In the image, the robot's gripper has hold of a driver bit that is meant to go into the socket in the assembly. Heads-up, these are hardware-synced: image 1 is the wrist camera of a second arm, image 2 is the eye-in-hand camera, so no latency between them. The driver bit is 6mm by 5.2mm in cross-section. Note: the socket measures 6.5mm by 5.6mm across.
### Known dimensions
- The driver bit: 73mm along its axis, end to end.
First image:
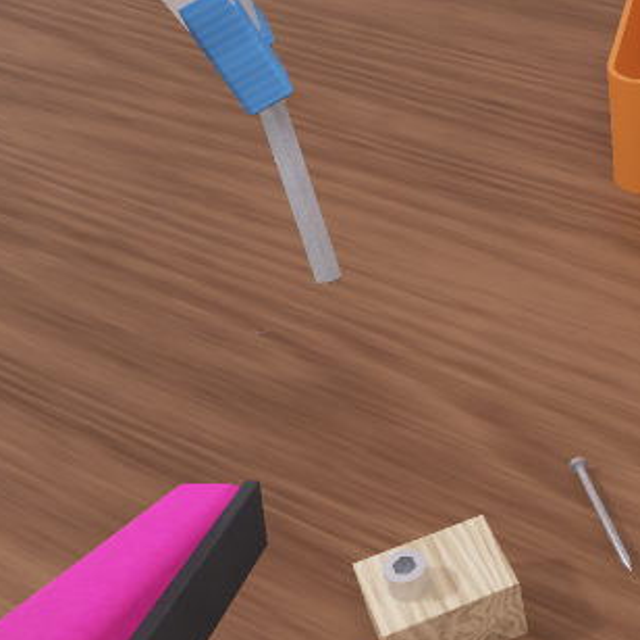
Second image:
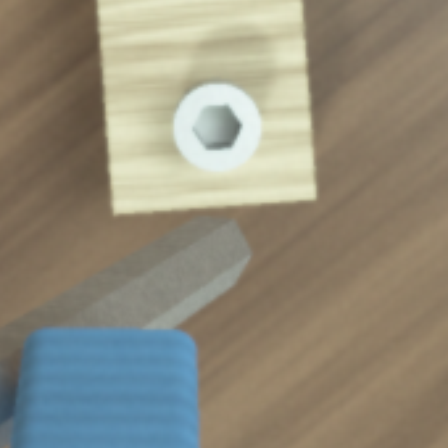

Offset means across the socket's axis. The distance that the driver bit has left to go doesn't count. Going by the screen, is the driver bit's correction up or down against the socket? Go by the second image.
The correction is down on the screen.
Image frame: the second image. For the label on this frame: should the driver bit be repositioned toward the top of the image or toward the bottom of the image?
Bottom
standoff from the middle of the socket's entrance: 89 mm
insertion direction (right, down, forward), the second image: [0.01, -0.02, 1.00]
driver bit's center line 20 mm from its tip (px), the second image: (120, 310)
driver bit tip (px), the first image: (329, 279)
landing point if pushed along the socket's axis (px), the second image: (200, 118)
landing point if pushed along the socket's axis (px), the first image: (406, 558)
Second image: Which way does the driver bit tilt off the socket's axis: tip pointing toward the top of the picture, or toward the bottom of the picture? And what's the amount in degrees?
up, 2°
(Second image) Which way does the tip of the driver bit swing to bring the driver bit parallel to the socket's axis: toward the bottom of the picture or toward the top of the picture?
down
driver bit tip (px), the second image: (217, 249)
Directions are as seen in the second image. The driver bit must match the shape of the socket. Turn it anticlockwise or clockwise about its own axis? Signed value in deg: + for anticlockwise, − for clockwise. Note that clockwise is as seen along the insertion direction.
5
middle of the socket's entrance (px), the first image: (404, 565)
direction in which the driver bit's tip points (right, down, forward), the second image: [0.36, -0.05, 0.93]
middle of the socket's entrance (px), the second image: (217, 127)
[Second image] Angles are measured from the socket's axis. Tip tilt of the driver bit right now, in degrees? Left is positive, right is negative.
-20°
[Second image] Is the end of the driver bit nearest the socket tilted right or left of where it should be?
right
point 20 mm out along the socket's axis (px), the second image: (221, 148)
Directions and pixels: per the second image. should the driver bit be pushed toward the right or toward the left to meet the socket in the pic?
toward the right
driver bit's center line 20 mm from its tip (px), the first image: (297, 184)
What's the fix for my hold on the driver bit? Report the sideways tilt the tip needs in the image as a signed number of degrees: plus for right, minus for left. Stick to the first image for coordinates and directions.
-3°
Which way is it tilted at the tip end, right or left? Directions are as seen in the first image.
right
